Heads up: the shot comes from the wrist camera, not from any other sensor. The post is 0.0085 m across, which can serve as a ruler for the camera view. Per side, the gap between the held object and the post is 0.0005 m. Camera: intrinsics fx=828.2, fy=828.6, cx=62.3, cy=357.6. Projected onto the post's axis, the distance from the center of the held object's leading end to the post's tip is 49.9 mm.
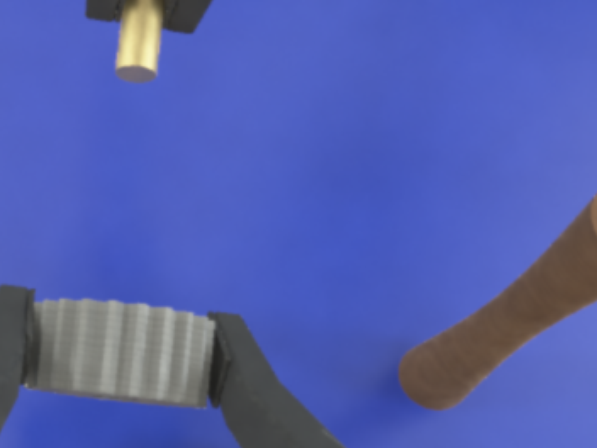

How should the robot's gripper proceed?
Shift the held object 3 mm left and 1 mm to the far side. Then push it straight on.
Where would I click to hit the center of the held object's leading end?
(123, 315)
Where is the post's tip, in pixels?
(135, 74)
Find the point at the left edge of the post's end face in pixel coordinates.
(115, 72)
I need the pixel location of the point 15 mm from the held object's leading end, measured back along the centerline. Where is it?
(115, 390)
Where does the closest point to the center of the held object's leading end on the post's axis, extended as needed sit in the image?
(108, 314)
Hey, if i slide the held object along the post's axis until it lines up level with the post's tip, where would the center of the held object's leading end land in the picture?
(150, 72)
